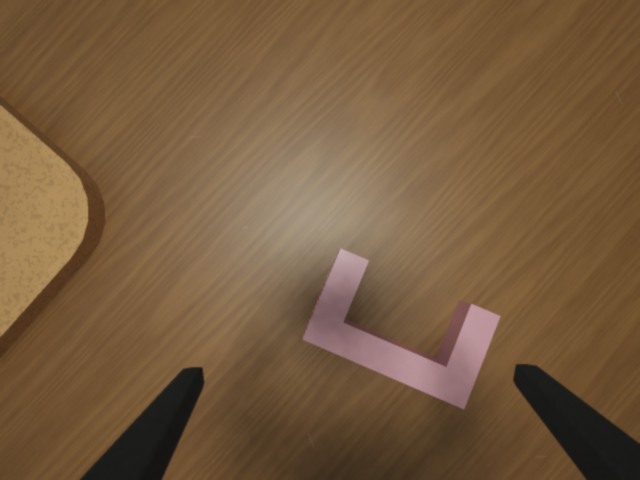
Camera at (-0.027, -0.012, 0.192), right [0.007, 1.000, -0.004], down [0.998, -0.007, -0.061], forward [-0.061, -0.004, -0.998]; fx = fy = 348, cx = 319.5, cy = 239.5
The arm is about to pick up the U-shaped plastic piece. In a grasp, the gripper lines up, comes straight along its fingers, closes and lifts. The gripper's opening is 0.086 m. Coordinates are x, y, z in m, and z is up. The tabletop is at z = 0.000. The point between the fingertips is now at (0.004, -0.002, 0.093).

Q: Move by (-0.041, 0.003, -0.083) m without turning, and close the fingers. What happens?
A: A finger catches its edge, and pushes it aside.

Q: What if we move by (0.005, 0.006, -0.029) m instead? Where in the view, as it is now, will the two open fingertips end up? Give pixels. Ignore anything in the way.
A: (247, 363) and (487, 361)

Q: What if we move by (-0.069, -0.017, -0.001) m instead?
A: (151, 134) and (444, 130)
